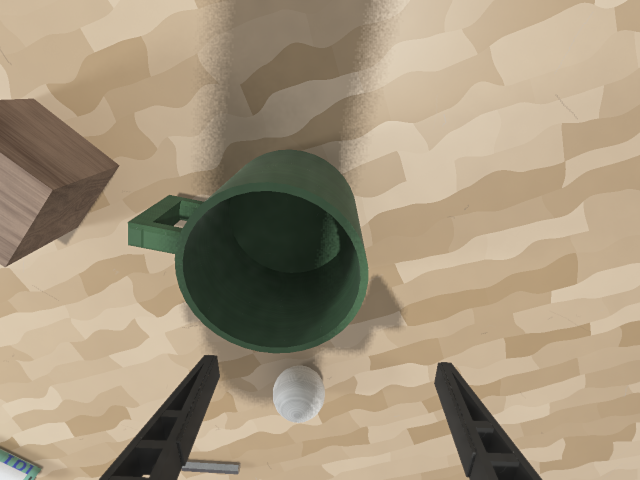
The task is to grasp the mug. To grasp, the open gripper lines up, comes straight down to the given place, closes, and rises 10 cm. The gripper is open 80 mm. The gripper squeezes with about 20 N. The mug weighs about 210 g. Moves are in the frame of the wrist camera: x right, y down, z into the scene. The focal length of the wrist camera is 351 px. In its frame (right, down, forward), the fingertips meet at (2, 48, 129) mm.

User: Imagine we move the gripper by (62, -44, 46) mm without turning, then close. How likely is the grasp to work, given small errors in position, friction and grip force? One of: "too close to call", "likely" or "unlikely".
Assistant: unlikely

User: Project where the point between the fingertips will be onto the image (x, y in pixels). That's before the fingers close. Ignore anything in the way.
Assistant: (448, 247)
